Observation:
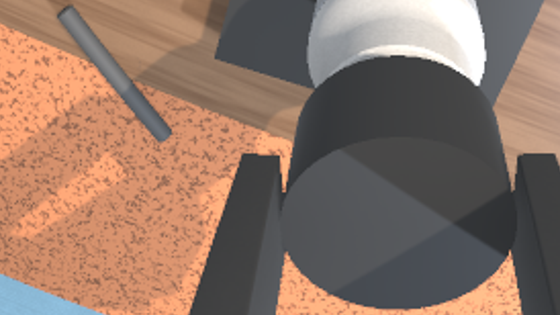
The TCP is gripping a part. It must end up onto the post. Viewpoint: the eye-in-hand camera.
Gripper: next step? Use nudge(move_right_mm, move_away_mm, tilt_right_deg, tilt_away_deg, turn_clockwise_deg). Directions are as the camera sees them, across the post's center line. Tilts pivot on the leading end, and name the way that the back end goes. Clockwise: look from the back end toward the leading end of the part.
nudge(0.0, 0.0, 0, 0, 0)
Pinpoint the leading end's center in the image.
[397, 143]
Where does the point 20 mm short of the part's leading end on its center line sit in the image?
[398, 213]
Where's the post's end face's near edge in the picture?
[396, 49]
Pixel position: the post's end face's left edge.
[318, 119]
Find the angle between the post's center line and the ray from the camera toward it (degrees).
34 deg
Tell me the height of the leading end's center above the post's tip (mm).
8.1 mm
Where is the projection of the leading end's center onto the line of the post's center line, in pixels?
[397, 143]
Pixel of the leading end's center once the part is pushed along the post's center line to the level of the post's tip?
[397, 119]
